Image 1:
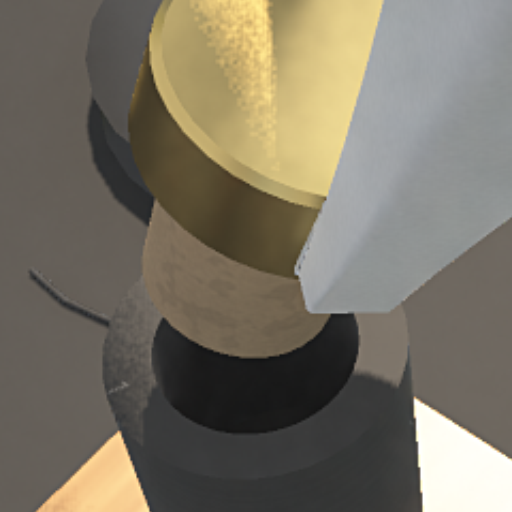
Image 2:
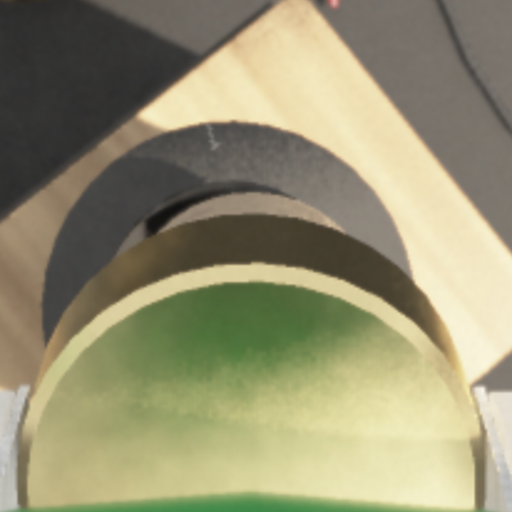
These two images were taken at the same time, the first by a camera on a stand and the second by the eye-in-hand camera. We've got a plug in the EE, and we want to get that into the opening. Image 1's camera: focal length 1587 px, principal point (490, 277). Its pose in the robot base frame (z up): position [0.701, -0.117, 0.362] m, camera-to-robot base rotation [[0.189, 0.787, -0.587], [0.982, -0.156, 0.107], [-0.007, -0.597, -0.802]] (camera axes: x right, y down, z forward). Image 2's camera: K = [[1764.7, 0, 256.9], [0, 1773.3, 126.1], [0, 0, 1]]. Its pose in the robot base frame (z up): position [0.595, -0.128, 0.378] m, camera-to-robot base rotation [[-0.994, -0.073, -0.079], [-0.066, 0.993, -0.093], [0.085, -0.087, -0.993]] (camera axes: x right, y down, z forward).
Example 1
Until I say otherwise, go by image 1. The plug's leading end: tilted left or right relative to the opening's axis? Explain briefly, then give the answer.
Leading end at (240, 274)
30 mm back along its center line: (305, 117)
If it were straight, that would be at (203, 108)
The difference has a component of 97.3 px right
At about 9.28 px/mm, that's 97.3 / 9.28 = 10.5 mm
Its tail end leans asin(10.5 / 30) = 20° that way, so its leading end points left
=> Left
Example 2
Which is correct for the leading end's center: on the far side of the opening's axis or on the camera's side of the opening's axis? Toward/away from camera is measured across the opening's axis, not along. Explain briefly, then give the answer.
Leading end at (240, 274), opening at (255, 345)
Gap along the axis ≈ 13.9 mm
Pushed straight in, it lands at (254, 338)
Its miss has a component of 7.0 px away from the camera
Scale that way ≈ 6.28 px/mm
Offset = 7.0 / 6.28 = 1.1 mm
=> Far side
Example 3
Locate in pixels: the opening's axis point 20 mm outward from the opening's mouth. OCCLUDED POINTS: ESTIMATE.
(234, 251)
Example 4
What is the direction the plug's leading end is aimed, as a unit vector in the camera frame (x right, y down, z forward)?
[-0.35, 0.57, 0.74]
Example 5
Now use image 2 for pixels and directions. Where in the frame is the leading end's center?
(252, 310)
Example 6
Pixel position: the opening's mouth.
(230, 308)
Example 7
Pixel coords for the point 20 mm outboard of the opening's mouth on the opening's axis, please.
(245, 311)
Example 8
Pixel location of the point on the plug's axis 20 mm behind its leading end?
(251, 395)
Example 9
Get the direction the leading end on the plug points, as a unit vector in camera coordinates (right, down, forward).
[0.00, -0.27, 0.96]
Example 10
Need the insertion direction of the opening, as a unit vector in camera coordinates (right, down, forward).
[-0.09, 0.09, 0.99]
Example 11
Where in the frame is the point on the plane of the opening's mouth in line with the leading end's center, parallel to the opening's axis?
(241, 308)
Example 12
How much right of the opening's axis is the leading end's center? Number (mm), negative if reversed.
1.1
